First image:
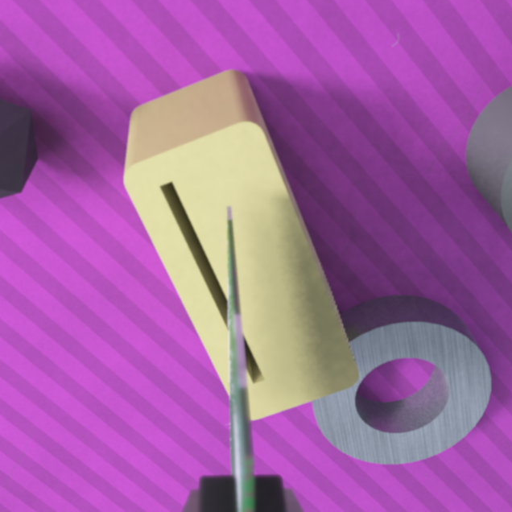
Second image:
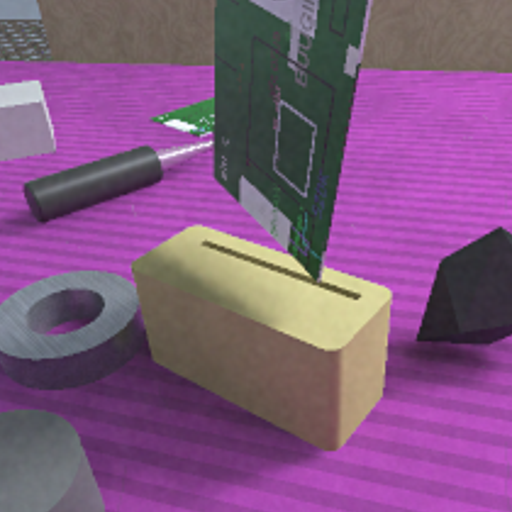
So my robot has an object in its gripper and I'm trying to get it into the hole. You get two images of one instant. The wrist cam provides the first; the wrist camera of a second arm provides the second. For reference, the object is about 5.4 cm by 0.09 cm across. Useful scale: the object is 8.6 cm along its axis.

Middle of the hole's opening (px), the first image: (215, 289)
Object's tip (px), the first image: (230, 330)
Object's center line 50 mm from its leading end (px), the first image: (238, 475)
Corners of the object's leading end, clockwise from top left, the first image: (226, 212), (231, 212), (234, 439), (229, 439)
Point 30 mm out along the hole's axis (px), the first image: (224, 373)
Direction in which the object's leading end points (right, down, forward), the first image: [0.01, -0.27, 0.96]
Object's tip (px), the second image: (261, 224)
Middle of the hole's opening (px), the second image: (274, 267)
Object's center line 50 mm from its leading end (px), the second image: (277, 30)
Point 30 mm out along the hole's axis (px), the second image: (268, 168)
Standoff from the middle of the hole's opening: 14.0 mm
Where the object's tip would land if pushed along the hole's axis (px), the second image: (264, 268)
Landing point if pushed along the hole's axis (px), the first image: (226, 294)
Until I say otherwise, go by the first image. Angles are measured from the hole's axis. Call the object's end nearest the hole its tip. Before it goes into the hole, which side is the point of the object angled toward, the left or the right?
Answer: It's angled toward the right.
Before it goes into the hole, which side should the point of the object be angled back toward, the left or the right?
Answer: It should be angled back toward the left.
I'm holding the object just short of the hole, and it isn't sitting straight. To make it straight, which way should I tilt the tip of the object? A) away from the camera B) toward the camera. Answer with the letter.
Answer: B
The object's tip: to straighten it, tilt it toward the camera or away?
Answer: Toward, by 10°.
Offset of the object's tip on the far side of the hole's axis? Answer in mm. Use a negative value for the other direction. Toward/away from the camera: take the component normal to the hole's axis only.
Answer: 1.6
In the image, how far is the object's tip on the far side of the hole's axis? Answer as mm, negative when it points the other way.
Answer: 1.6
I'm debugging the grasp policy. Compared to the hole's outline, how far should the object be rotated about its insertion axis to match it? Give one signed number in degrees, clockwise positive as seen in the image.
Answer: -21°
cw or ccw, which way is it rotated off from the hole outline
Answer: cw
